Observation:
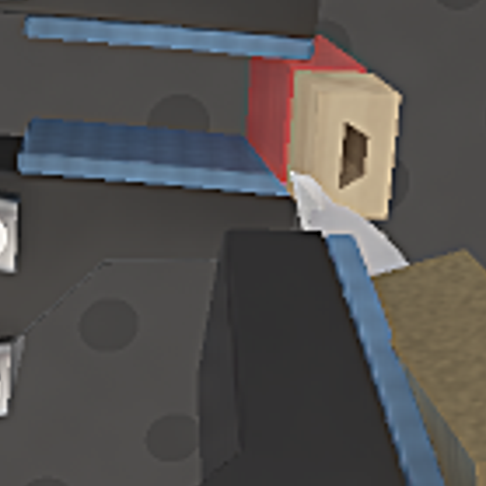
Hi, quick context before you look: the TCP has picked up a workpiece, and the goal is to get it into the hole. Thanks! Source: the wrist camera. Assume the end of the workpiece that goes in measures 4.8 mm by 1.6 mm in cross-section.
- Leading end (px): [305, 196]
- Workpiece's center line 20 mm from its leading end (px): [384, 296]
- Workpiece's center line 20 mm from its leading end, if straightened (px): [384, 296]
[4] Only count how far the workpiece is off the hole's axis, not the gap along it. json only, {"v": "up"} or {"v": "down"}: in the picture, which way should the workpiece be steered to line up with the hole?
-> {"v": "up"}
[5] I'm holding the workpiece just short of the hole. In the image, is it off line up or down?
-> down
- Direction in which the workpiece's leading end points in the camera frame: [0.00, -0.45, 0.89]
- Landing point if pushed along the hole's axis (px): [300, 190]
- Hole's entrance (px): [354, 156]
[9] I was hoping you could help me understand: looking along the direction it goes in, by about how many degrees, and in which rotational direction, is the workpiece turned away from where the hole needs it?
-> 16° counterclockwise
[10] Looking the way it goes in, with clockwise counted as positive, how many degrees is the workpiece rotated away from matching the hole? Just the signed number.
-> -16
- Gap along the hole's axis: 1.4 mm
